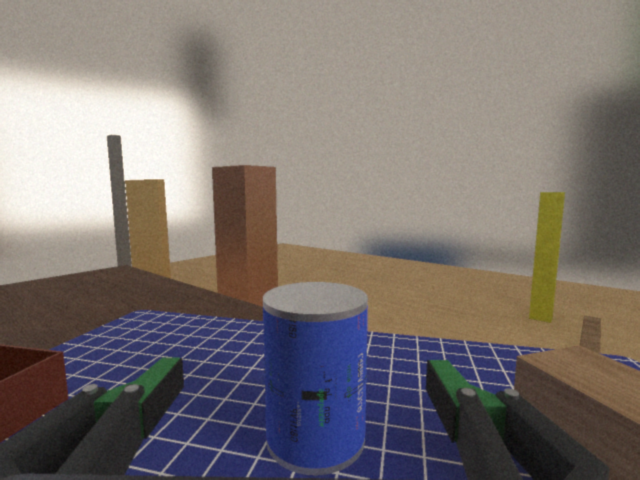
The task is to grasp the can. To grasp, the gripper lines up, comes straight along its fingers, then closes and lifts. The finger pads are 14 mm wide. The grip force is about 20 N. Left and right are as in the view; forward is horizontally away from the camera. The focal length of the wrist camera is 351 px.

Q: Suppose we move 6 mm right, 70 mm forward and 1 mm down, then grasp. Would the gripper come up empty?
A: Yes

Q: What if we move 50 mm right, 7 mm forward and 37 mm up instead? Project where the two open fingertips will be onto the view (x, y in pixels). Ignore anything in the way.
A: [296, 287] and [537, 288]

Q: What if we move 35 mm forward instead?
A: [208, 338] and [406, 340]
